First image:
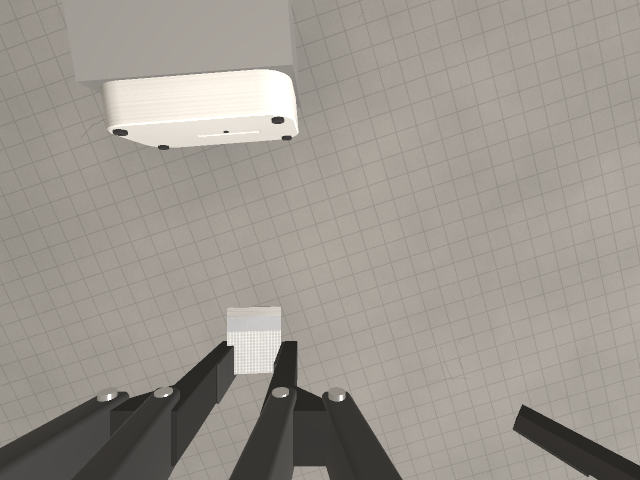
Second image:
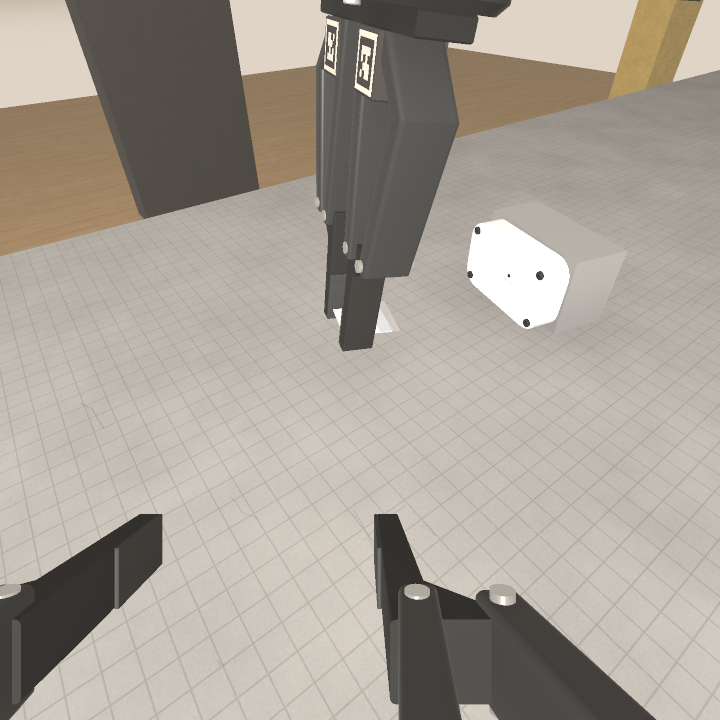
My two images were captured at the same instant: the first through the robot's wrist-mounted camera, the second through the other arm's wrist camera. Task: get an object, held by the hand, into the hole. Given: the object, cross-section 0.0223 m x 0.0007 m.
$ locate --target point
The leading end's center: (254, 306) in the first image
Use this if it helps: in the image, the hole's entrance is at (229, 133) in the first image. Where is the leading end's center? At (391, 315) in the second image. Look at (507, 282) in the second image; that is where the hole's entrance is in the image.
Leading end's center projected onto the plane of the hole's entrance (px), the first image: (235, 133)
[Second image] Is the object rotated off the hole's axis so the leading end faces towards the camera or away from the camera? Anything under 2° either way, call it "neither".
neither
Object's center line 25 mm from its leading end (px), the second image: (343, 320)
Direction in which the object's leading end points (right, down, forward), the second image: [0.94, -0.12, 0.31]
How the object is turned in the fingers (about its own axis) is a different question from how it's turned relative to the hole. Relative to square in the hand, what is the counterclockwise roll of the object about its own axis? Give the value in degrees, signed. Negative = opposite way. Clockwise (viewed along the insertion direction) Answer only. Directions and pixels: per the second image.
-6.2
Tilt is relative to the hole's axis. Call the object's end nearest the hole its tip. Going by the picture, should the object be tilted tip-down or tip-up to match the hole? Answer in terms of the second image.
tip-up
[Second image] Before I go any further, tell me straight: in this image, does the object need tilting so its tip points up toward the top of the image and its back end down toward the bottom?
Yes
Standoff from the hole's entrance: 70.4 mm
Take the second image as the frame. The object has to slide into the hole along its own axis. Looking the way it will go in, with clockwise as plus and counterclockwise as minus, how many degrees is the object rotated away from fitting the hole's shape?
+6.2°
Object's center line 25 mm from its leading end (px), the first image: (254, 366)
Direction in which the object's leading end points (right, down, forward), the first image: [0.00, -1.00, 0.00]
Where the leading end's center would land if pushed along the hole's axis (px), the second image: (510, 284)
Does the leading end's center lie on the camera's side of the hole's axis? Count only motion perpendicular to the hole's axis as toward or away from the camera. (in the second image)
Yes
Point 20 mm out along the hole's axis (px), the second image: (476, 290)
